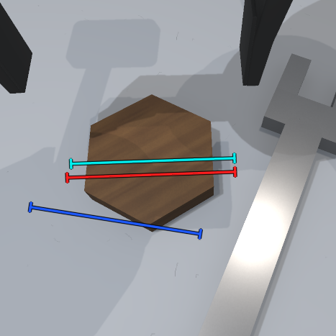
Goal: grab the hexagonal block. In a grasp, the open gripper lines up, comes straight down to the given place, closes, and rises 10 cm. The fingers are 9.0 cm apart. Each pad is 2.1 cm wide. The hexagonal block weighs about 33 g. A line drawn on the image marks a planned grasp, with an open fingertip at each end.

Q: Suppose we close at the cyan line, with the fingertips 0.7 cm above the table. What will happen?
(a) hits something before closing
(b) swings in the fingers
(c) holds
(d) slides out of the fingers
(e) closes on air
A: c
